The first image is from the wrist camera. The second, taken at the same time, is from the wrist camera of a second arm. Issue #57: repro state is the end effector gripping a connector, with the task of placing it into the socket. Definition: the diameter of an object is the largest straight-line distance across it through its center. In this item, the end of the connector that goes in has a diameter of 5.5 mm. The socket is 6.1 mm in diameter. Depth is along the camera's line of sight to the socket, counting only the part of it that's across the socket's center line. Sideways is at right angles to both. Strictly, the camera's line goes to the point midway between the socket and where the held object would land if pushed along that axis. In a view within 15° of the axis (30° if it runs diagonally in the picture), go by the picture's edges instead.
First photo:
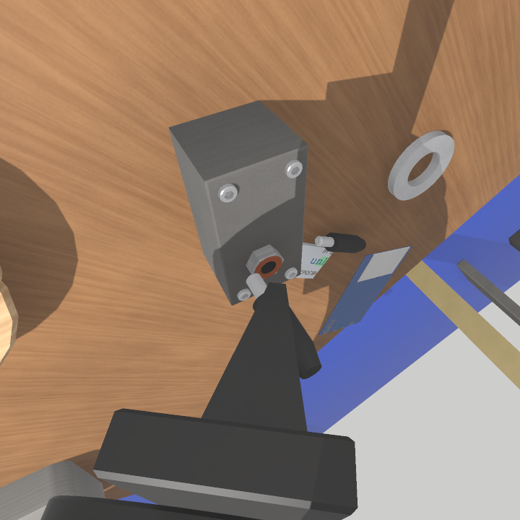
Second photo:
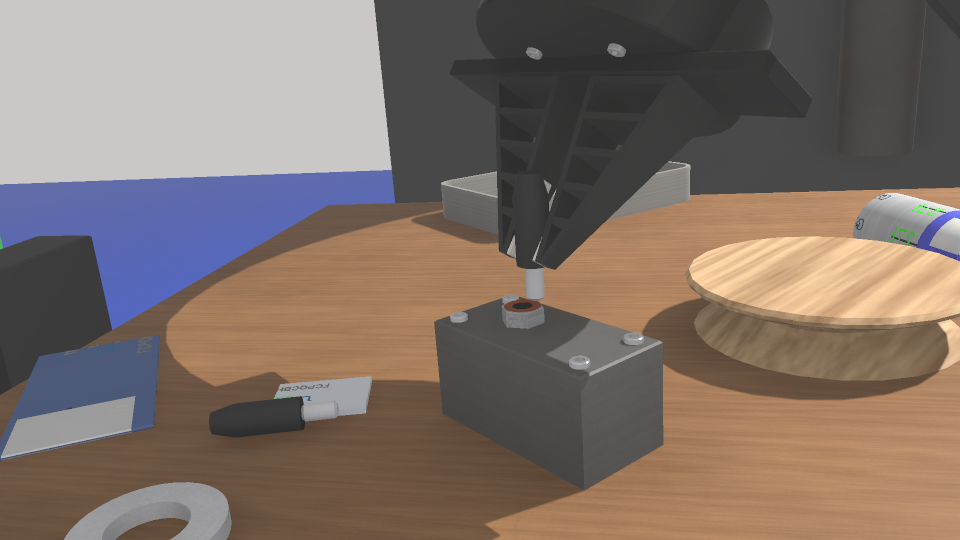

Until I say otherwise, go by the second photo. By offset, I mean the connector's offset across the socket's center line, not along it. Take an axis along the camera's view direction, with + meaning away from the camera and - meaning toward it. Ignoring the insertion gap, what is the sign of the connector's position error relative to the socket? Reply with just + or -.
+
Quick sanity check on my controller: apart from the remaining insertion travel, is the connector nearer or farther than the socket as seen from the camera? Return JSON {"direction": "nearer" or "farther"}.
{"direction": "farther"}
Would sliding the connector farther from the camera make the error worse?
Yes
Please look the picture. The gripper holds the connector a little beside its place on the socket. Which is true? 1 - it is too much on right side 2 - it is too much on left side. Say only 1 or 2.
1
